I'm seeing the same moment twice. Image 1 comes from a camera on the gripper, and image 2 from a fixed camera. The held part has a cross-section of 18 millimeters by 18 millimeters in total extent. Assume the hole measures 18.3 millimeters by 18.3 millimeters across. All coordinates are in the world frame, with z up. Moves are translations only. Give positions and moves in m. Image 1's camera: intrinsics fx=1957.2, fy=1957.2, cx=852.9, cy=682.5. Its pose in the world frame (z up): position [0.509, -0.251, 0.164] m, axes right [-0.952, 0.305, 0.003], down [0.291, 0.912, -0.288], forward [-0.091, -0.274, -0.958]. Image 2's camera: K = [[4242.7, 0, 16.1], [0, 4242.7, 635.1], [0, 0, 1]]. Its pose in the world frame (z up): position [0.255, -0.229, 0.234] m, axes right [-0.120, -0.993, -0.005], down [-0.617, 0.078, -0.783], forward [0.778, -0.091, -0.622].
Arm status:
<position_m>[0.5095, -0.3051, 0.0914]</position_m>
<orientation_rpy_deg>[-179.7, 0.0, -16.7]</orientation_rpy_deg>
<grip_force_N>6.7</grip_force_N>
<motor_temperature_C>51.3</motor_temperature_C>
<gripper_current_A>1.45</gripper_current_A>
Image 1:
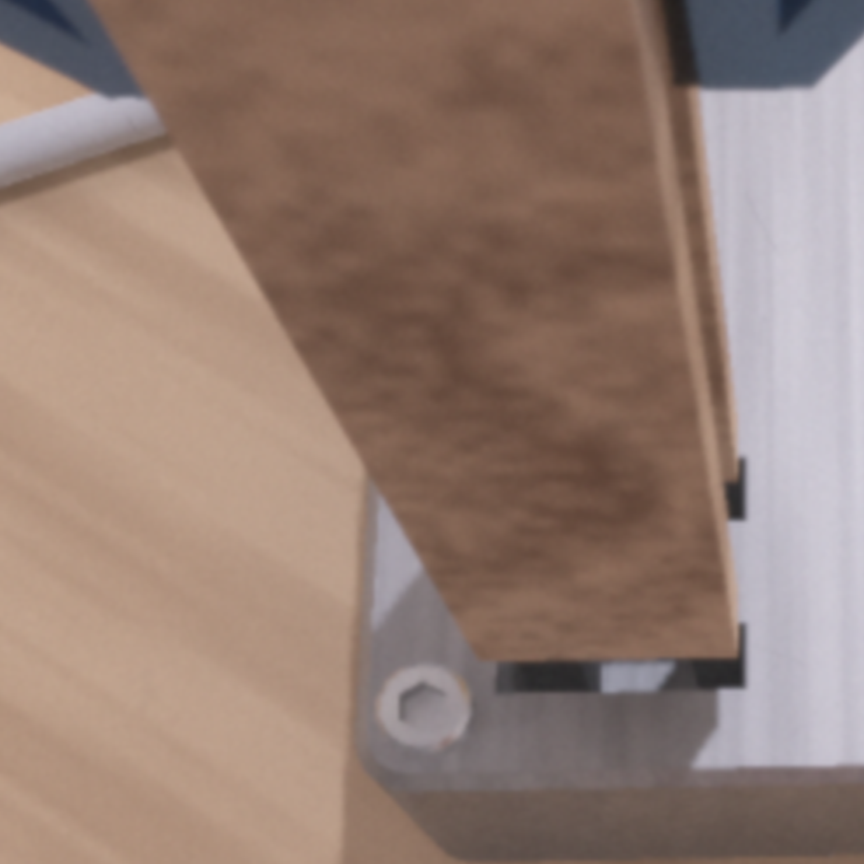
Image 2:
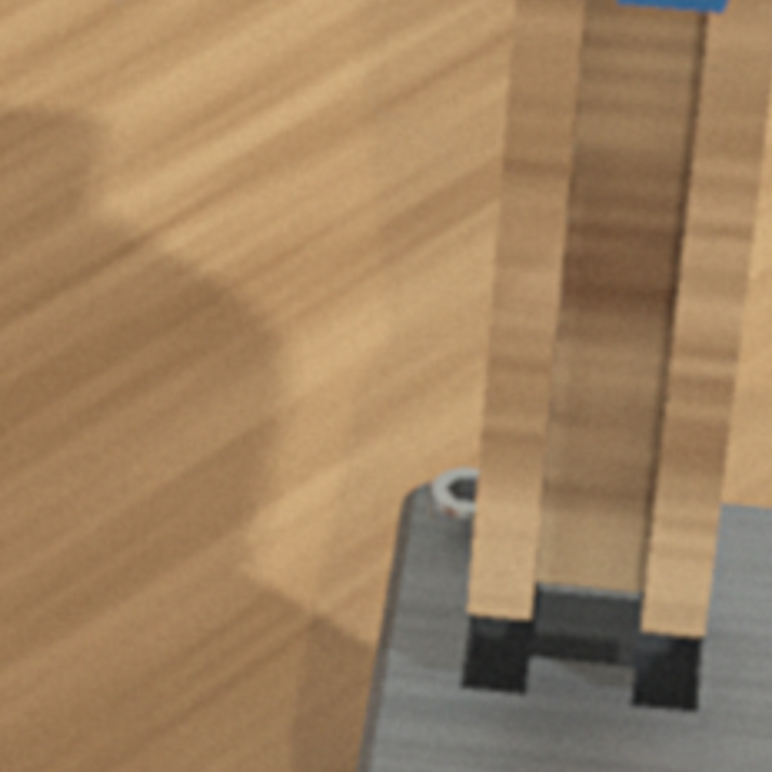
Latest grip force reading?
6.7 N
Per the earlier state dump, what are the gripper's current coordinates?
[0.5095, -0.3051, 0.0914]
